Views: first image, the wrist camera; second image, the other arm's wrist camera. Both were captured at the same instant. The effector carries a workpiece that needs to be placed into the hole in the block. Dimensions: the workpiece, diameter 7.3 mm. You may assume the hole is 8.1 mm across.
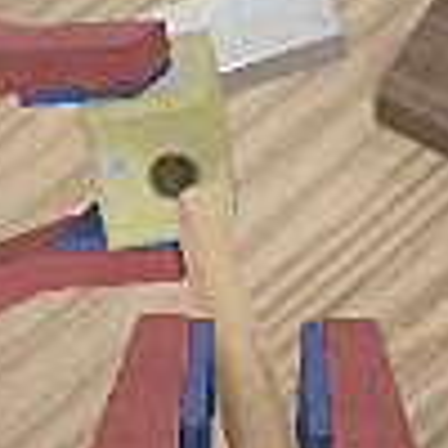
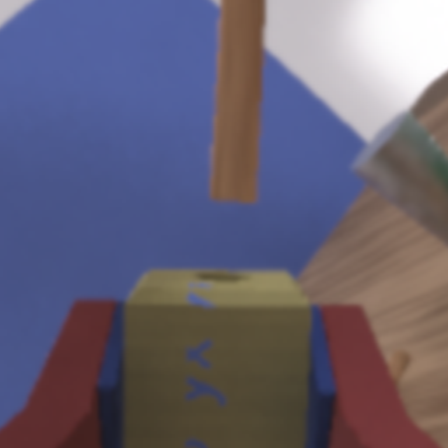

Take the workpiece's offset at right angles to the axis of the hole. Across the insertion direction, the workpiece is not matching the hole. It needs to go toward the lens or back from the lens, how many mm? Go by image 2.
Toward the lens, 3.7 mm.

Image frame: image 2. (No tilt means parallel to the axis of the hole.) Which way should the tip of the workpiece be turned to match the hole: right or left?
Right

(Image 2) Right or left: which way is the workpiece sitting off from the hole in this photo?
right

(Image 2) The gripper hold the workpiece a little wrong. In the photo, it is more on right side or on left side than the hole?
Right side

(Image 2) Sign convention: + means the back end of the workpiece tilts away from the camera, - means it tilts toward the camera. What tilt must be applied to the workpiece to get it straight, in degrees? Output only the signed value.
-7

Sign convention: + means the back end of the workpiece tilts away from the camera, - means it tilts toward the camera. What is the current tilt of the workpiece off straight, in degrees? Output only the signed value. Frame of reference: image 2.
+7

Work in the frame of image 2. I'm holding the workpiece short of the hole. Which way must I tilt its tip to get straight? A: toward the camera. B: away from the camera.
B
